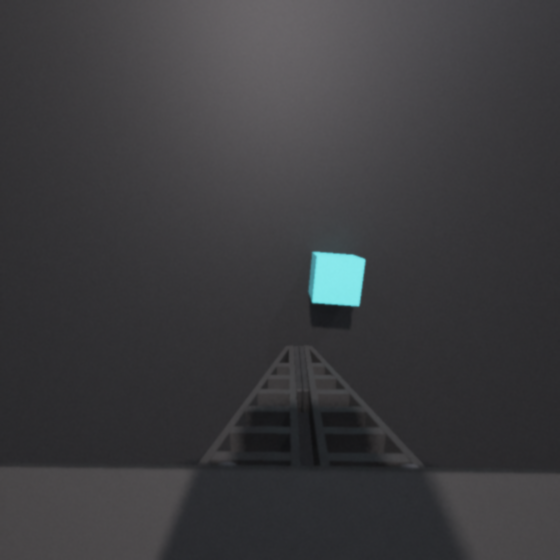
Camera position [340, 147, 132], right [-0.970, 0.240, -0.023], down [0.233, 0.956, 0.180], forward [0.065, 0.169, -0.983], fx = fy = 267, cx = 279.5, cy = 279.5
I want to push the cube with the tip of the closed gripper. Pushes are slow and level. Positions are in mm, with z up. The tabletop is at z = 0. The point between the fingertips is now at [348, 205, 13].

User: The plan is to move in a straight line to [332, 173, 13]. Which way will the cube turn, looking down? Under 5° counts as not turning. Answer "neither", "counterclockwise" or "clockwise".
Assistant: clockwise

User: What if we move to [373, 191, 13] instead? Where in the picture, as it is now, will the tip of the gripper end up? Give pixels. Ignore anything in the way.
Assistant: [238, 338]
